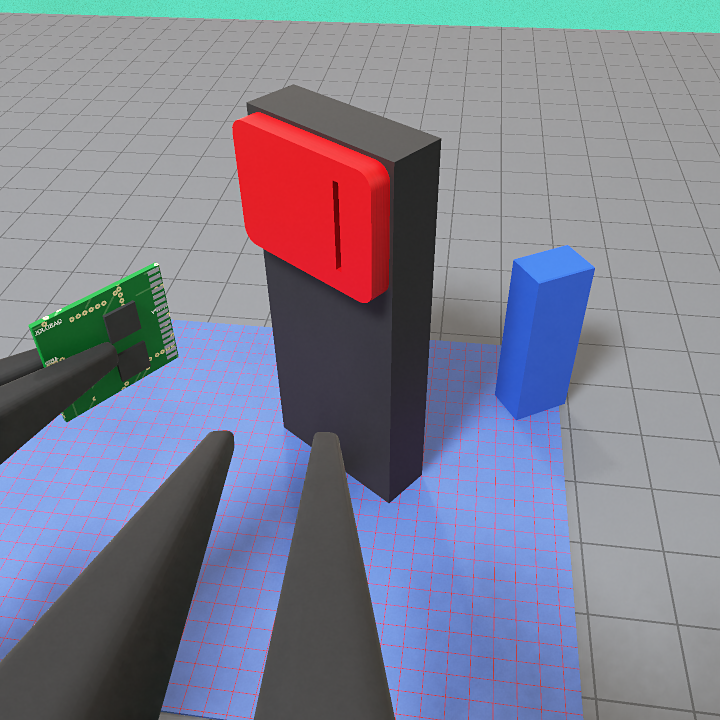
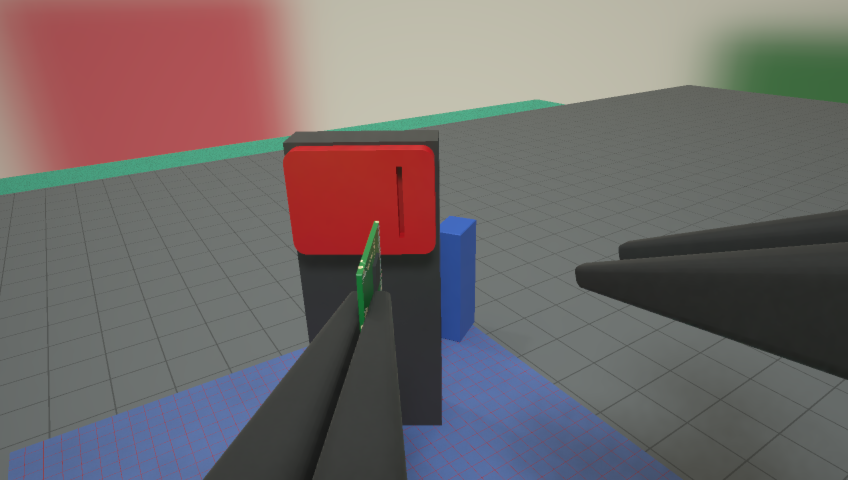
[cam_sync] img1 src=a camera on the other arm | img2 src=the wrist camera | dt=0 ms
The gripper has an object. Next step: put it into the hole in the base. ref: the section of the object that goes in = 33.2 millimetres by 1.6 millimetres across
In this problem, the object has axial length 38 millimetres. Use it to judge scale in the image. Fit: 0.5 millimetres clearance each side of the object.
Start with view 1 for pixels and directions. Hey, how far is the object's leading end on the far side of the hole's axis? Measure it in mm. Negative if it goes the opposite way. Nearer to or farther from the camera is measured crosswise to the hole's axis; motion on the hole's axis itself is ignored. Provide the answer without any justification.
0.3
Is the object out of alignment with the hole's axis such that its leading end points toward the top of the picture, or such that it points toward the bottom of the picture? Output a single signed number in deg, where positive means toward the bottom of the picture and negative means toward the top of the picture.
0
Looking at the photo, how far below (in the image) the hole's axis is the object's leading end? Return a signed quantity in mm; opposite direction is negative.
-2.4
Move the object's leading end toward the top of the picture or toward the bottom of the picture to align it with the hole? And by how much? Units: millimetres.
2.4 mm down
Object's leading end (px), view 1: (168, 311)
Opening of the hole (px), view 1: (337, 228)
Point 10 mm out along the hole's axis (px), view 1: (315, 240)
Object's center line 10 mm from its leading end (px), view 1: (138, 327)
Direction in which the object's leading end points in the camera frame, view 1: [0.69, -0.48, 0.54]
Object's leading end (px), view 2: (378, 266)
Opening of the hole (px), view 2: (400, 203)
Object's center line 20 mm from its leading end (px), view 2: (370, 296)
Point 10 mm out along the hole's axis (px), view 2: (398, 211)
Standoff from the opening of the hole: 66.7 mm
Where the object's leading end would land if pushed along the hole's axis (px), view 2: (396, 199)
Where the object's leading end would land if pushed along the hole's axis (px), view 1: (333, 222)
